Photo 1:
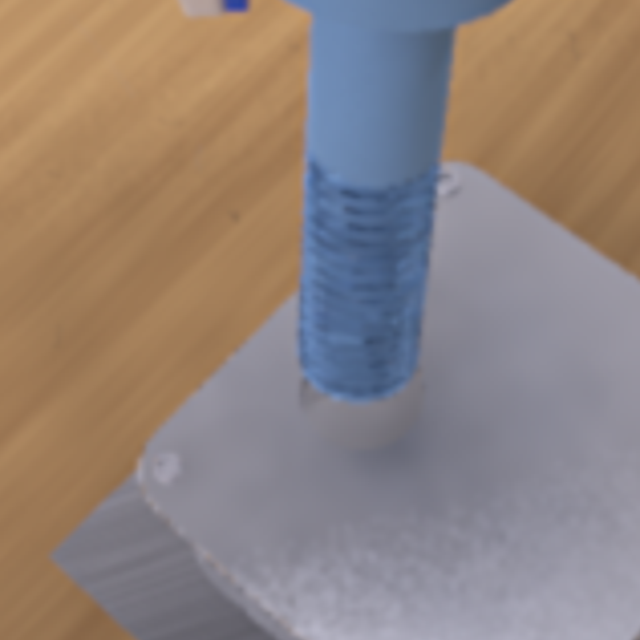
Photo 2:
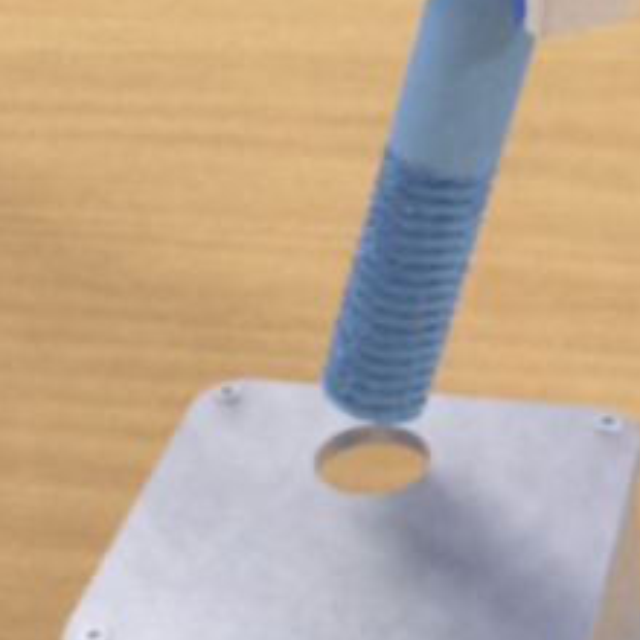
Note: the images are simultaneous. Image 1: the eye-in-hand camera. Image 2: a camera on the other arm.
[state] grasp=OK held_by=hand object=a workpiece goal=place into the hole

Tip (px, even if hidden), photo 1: (357, 358)
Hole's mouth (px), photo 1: (362, 392)
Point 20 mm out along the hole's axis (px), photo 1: (352, 341)
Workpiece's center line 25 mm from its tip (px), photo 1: (367, 231)
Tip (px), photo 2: (371, 395)
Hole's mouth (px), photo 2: (371, 458)
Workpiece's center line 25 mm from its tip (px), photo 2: (414, 246)
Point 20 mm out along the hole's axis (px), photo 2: (359, 343)
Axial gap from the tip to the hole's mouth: 10.6 mm
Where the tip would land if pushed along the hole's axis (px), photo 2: (378, 456)
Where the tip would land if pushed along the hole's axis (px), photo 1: (362, 384)
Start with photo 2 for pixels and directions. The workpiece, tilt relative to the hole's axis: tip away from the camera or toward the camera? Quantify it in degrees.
1° toward
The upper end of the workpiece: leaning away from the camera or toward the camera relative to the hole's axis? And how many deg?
1° away
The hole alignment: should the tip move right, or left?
Left
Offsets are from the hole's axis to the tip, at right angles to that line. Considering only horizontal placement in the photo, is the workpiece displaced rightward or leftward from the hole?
It's displaced rightward.
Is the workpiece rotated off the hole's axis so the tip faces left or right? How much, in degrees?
19° left
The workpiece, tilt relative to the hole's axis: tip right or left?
Left
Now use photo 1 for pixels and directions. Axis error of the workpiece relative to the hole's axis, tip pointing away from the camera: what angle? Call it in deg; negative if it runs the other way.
-17
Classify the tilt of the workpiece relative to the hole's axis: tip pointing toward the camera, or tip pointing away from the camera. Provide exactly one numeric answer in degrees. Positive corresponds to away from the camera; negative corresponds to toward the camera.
-17
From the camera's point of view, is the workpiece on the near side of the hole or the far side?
The far side.
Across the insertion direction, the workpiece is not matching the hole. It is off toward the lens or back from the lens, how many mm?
Back from the lens, 1.0 mm.
